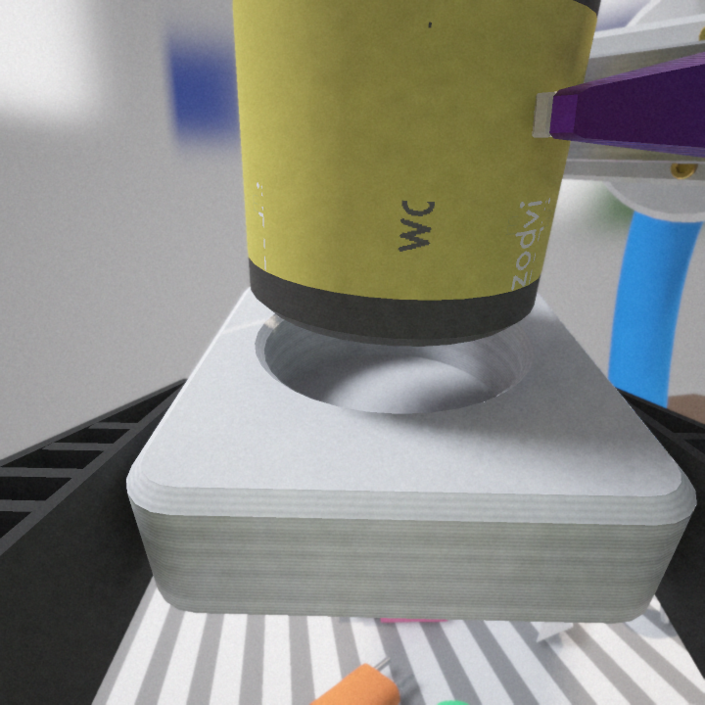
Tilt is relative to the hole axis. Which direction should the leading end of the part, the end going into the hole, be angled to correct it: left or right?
right
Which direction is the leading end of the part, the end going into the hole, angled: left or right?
left
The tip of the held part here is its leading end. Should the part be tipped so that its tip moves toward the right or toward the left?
Its tip should move toward the right.
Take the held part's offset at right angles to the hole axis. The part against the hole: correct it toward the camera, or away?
away
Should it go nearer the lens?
No
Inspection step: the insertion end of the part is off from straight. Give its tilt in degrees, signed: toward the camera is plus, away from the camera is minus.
2°
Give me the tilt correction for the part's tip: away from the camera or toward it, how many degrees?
Away from the camera, 2°
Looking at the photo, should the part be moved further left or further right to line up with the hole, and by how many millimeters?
Further right, 0.7 mm
